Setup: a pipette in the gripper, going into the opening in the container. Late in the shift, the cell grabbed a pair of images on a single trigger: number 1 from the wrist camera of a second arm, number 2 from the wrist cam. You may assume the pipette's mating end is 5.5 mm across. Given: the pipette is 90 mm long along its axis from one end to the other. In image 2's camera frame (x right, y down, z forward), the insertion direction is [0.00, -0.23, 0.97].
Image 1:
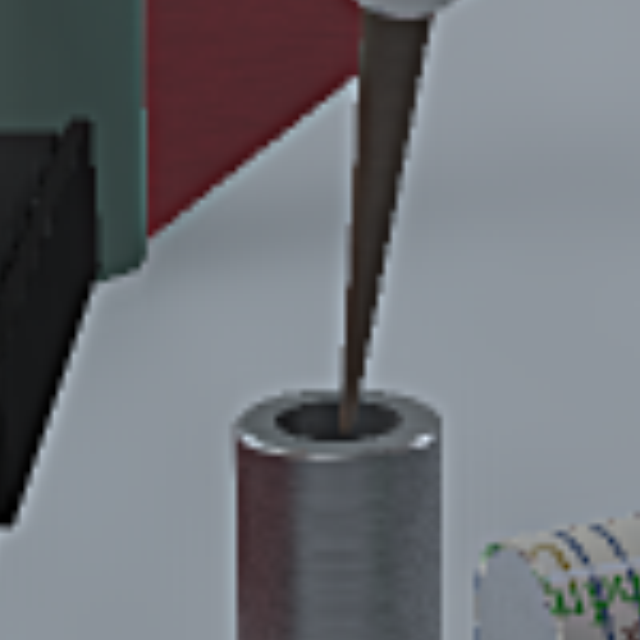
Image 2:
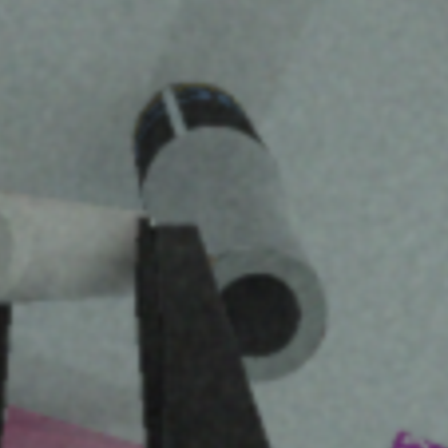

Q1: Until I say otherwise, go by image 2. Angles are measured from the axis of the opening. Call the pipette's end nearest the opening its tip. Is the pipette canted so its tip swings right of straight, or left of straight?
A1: Right
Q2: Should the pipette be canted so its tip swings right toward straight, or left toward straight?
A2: Left
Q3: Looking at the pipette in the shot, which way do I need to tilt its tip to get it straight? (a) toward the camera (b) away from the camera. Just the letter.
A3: a
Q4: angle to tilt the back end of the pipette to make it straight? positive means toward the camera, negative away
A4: -19°
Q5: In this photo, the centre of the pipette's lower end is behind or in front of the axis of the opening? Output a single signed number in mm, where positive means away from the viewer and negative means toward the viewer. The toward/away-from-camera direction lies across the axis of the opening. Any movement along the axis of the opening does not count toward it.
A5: -9.1
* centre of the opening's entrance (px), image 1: (338, 420)
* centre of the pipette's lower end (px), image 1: (346, 428)
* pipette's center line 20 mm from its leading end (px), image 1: (370, 231)
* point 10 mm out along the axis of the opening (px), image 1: (337, 307)
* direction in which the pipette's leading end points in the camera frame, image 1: [-0.14, 0.81, 0.56]
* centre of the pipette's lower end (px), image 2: (213, 259)
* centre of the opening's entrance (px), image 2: (256, 315)
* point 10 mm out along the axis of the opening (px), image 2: (264, 337)
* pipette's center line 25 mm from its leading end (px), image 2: (167, 257)
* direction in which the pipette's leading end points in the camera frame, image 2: [0.27, 0.01, 0.96]
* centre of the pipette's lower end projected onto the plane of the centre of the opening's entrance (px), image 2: (211, 254)
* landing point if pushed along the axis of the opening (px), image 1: (346, 458)
